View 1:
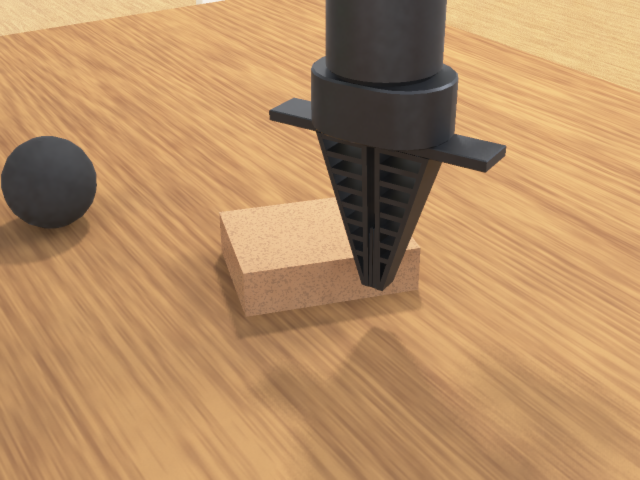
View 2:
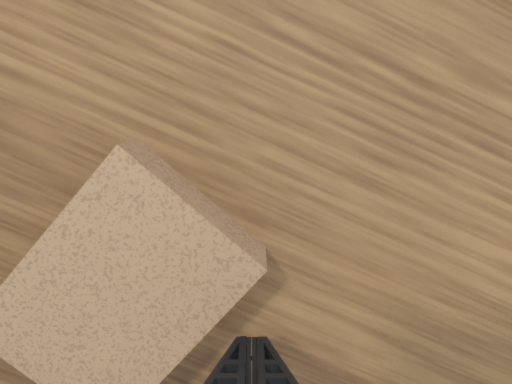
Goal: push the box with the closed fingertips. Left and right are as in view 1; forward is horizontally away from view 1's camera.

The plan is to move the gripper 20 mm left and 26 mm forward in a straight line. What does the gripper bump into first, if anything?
The box
